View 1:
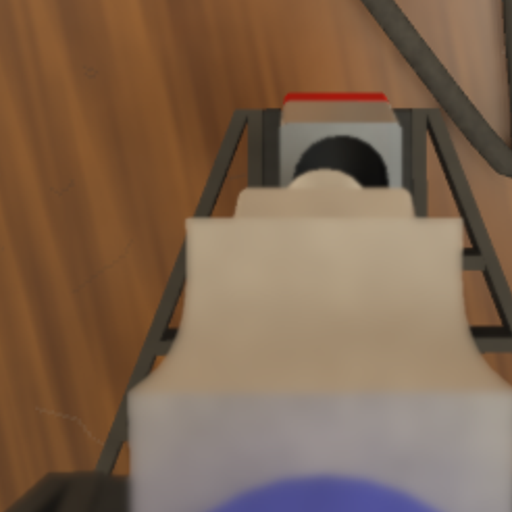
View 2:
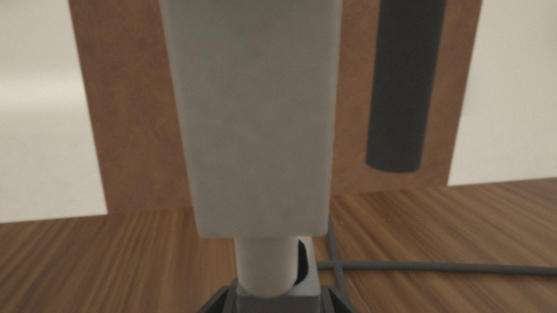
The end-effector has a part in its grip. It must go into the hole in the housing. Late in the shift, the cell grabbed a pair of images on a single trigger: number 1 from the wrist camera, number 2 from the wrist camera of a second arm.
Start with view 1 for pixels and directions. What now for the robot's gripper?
Swing the part's rear end 7° up in the image, pivoting on its tip. Shift the part 1.8 mm right and 2.8 mm up in the image. Then push it straight in.
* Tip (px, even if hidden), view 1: (324, 231)
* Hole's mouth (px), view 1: (340, 204)
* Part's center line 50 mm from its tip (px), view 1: (323, 503)
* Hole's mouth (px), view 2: (278, 258)
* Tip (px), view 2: (268, 263)
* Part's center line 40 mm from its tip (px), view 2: (257, 19)
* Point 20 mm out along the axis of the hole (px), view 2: (278, 157)
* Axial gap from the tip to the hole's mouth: 1.0 mm
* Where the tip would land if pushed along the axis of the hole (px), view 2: (268, 268)
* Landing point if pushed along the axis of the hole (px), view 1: (324, 229)

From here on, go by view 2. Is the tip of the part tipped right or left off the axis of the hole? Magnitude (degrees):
Right, 1°

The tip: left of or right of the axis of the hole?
Left

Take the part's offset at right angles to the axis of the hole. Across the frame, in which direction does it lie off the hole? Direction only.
left
